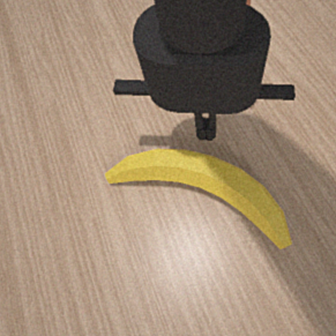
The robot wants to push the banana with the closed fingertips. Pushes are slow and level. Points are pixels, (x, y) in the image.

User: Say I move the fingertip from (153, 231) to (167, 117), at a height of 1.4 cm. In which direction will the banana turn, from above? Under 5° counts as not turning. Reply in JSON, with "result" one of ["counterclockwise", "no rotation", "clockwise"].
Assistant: {"result": "clockwise"}
